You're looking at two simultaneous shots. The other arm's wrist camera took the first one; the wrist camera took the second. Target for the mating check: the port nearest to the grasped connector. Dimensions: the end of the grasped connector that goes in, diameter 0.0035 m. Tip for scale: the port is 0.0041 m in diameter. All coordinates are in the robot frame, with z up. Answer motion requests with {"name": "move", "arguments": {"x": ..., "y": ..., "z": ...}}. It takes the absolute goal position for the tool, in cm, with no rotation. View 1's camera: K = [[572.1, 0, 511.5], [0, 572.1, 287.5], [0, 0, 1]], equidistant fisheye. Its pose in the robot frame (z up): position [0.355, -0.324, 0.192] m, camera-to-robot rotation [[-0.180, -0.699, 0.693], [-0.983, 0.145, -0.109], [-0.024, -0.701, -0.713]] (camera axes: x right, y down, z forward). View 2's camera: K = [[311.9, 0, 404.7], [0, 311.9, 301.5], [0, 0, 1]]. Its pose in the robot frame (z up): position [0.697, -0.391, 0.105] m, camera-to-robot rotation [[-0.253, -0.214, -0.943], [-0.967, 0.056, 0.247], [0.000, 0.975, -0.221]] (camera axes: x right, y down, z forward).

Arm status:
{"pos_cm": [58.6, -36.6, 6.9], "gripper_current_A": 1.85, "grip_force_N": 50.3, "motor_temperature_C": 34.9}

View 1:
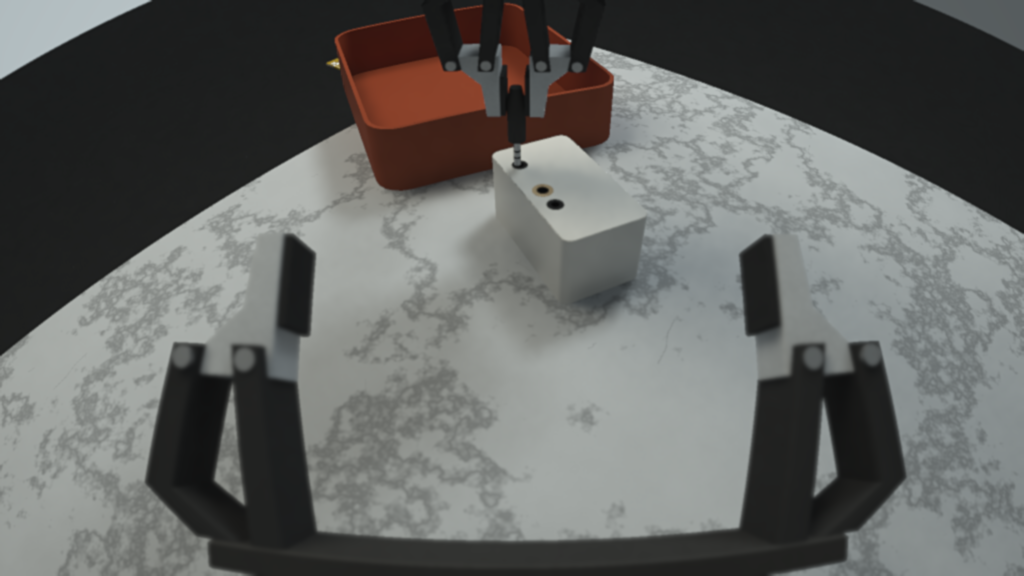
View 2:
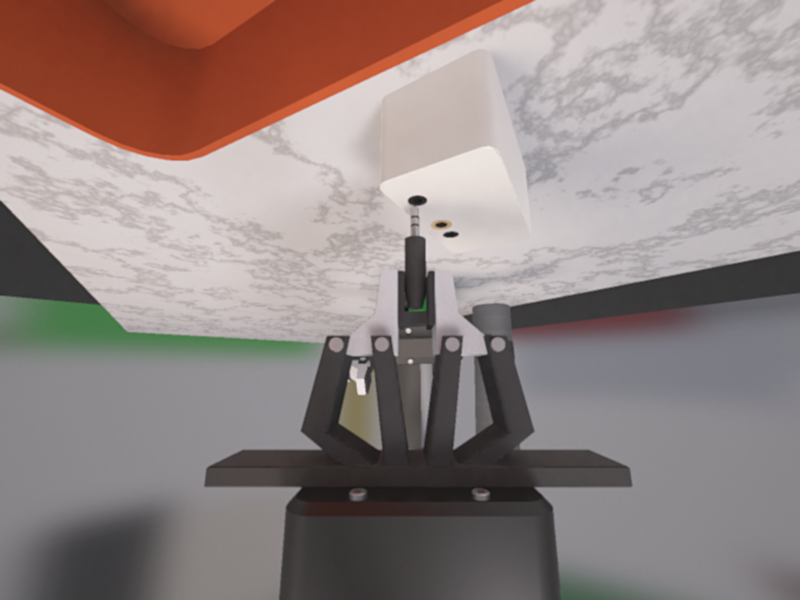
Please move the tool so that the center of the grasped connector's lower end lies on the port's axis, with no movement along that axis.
{"name": "move", "arguments": {"x": 58.8, "y": -36.8, "z": 6.9}}
